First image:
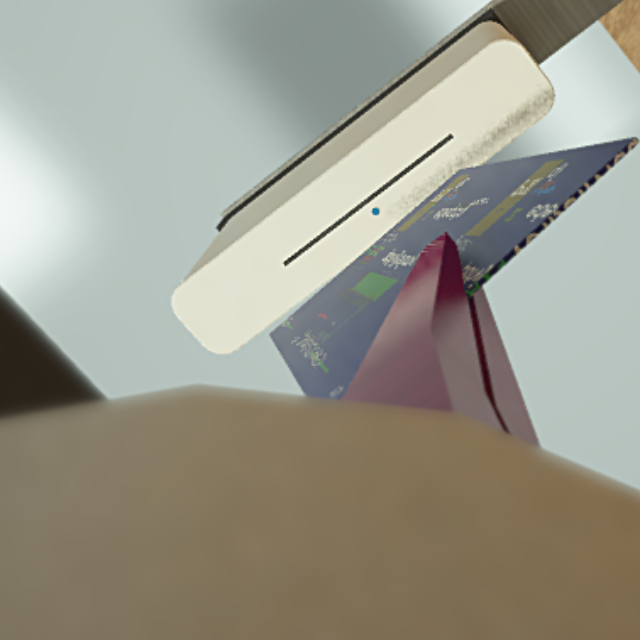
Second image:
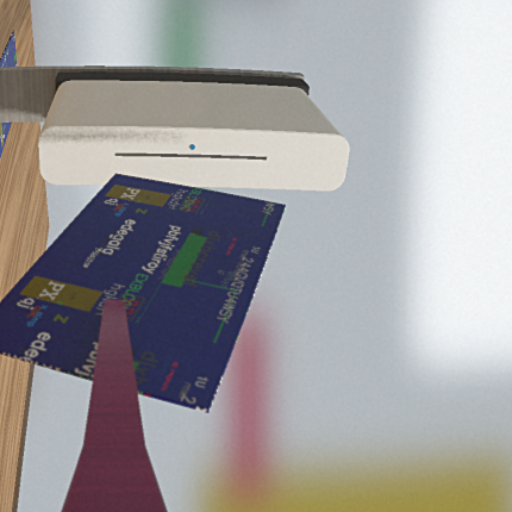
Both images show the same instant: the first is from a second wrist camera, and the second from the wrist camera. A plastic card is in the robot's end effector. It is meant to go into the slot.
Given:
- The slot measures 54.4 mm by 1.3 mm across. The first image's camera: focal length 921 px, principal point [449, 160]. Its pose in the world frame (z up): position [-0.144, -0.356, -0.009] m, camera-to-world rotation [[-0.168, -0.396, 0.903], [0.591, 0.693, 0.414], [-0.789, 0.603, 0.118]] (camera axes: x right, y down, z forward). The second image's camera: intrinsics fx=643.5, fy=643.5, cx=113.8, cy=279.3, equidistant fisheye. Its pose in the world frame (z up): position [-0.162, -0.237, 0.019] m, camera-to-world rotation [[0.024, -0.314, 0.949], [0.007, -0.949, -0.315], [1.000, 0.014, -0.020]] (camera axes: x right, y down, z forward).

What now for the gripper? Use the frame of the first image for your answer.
Tilt the plastic card's back end 10 degrees left and 19 degrees farther from the camera, pivoting on its tip. Move the plastic card 3.0 mm left and 1.0 mm closer to the camera. Then push it straight in.
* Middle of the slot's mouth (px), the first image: [367, 200]
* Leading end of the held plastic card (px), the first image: [368, 250]
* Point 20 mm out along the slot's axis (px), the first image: [361, 223]
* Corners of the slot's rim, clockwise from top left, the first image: [285, 260], [447, 136], [450, 139], [288, 264]
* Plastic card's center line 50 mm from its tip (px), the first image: [422, 261]
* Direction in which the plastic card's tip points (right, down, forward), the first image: [-0.26, 0.06, 0.96]
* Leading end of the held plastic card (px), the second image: [198, 188]
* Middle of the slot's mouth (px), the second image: [191, 155]
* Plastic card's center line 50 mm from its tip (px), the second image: [141, 278]
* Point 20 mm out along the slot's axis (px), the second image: [196, 178]
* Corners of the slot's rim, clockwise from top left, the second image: [117, 152], [264, 156], [263, 159], [117, 156]
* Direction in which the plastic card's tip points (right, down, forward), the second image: [0.38, -0.55, 0.75]
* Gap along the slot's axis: 35.1 mm
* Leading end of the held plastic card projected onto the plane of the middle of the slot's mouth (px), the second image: [189, 148]
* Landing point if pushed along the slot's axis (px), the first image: [377, 207]
